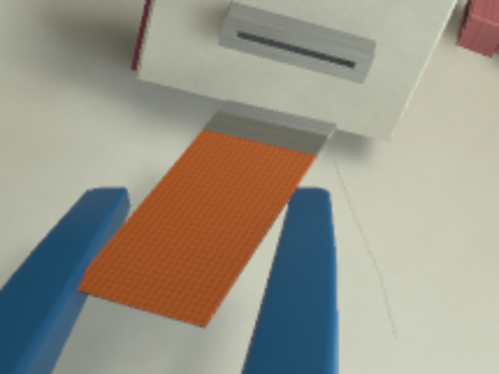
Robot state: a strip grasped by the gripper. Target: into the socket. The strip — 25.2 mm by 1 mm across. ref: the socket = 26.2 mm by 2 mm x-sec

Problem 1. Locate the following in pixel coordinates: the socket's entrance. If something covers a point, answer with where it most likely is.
(296, 50)
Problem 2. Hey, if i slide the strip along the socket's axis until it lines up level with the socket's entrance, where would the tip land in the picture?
(291, 63)
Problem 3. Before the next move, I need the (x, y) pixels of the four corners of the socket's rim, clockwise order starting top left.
(238, 31), (355, 63), (352, 69), (236, 38)
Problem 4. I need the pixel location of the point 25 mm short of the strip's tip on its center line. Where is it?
(221, 194)
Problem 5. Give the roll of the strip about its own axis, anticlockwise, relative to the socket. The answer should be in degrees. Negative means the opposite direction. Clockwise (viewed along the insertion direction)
20
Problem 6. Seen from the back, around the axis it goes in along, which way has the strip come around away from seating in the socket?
Counterclockwise
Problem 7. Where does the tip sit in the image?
(281, 113)
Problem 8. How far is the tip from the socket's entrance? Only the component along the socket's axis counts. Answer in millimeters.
15 mm
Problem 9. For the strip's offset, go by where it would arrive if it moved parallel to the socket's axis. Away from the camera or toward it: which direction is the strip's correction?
Toward the camera.
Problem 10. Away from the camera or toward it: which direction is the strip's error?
Away from the camera.
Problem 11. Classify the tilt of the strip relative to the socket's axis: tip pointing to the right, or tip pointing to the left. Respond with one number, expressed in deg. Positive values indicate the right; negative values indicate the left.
18
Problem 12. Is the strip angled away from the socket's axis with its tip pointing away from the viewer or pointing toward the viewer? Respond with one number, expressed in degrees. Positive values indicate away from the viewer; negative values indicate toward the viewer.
2
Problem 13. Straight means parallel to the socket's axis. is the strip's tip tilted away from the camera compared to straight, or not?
yes
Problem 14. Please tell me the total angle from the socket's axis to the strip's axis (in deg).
18°
